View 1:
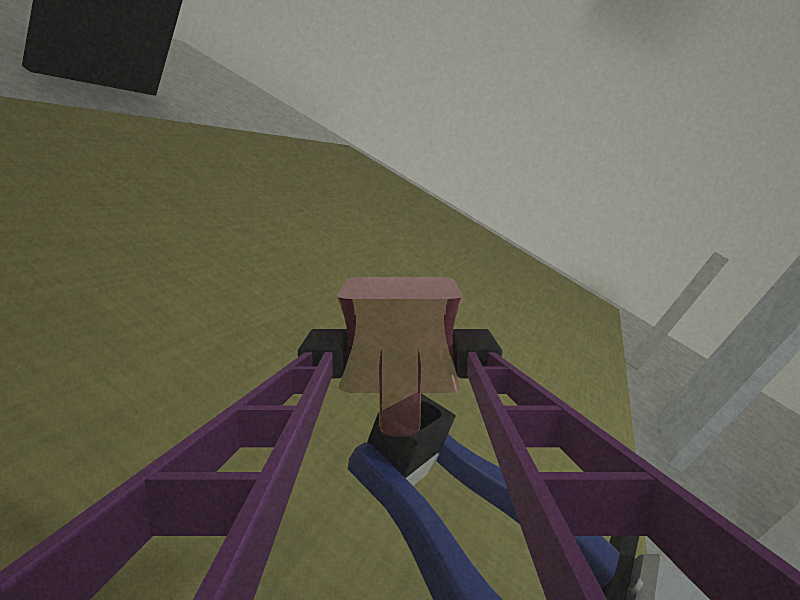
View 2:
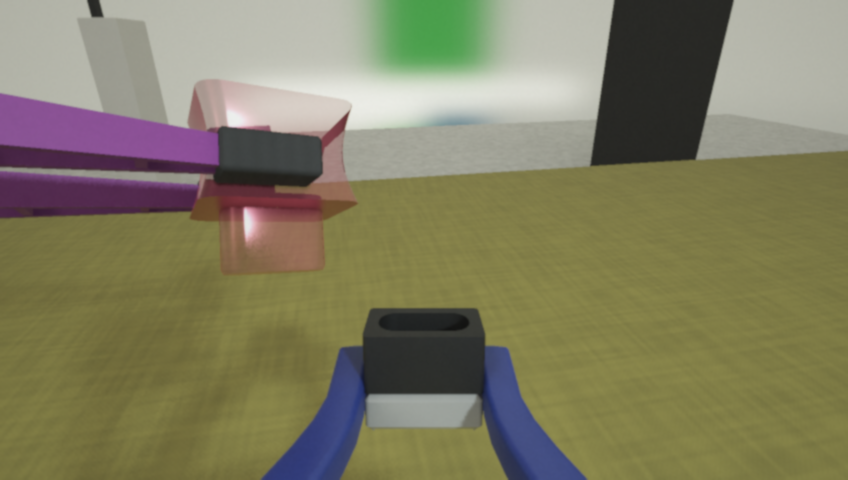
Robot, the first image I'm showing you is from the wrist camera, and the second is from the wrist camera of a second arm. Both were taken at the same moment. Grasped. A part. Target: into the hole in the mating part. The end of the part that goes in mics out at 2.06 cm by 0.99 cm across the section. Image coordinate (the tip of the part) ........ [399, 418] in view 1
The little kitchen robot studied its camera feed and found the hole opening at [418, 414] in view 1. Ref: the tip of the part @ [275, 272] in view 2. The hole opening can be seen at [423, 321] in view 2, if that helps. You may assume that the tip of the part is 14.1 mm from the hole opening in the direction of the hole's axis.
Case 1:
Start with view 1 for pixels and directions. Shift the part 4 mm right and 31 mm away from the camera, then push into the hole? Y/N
No. Tilt the part's back end 20 degrees right and 3 degrees towards the camera, pivoting on its tip. Roll it 32 degrees clockwise, as seen from its back end. Then make that move, and guide it straight in.
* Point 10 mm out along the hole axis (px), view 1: [429, 388]
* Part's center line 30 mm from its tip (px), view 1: [399, 301]
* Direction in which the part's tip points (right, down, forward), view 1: [0.00, 0.98, 0.20]
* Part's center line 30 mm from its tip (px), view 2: [269, 132]
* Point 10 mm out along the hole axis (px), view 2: [423, 280]
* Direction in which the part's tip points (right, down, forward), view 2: [0.07, 0.99, -0.10]
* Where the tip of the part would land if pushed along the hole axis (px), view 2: [280, 334]
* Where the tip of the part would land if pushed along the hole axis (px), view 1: [382, 463]
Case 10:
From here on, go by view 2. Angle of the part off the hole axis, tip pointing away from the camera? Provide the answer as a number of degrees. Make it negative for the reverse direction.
-20
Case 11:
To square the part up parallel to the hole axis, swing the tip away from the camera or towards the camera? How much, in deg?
Away, 20 degrees
